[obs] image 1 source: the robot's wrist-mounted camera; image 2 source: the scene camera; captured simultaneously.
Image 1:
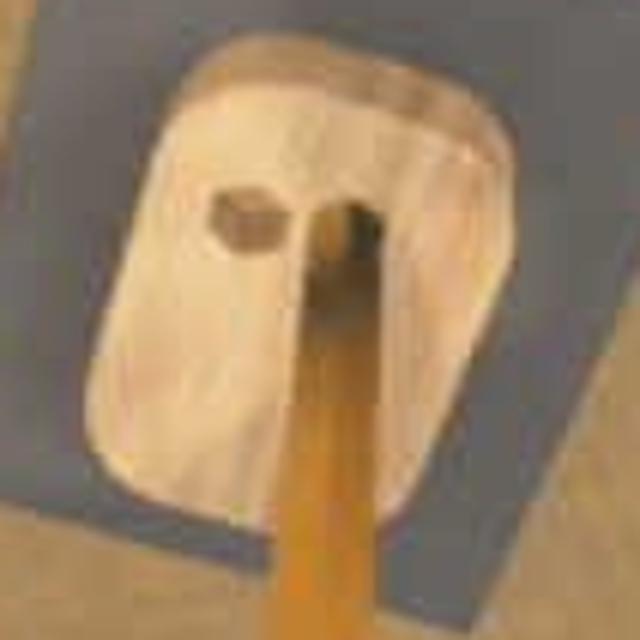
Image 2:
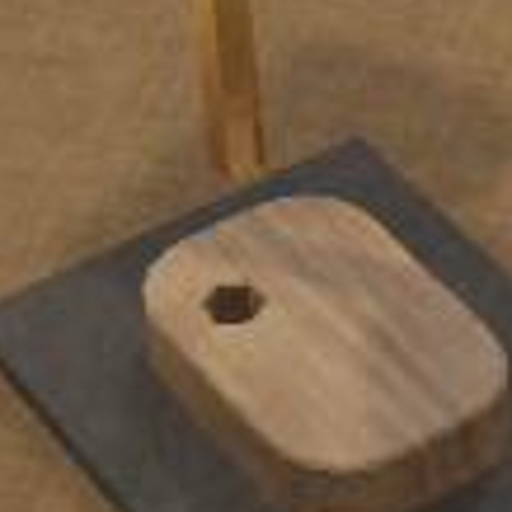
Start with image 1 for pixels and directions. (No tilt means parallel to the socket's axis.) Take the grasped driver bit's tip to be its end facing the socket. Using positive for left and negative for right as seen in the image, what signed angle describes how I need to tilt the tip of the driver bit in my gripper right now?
-2°
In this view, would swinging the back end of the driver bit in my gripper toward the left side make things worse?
No
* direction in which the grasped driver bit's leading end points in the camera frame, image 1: [0.00, -0.48, 0.88]
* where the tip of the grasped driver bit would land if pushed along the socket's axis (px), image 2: [242, 238]
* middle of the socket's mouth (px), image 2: [233, 302]
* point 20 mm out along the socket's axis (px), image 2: [224, 184]
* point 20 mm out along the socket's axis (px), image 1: [219, 344]
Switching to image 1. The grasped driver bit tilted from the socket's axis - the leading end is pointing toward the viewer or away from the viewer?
away
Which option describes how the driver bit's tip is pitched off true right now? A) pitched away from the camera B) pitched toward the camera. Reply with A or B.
A
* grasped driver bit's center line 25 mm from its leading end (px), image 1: [335, 383]
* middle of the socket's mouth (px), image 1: [246, 224]
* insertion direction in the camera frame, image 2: [0.03, 0.81, 0.58]
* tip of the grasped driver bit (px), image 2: [237, 165]
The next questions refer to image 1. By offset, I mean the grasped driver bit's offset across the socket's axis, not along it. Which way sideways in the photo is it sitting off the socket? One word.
right
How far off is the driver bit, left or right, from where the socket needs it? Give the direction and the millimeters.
8.8 mm right
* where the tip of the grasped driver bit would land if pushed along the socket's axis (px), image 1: [356, 160]
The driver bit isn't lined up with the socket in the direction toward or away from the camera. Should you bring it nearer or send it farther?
Farther
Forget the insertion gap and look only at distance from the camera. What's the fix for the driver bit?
Move it away from the camera.
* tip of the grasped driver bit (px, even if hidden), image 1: [346, 231]
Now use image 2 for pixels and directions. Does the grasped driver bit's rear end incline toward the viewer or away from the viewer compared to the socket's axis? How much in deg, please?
4 deg away
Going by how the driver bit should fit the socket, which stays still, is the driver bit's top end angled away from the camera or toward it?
The top end is angled 4 degrees away from the camera.
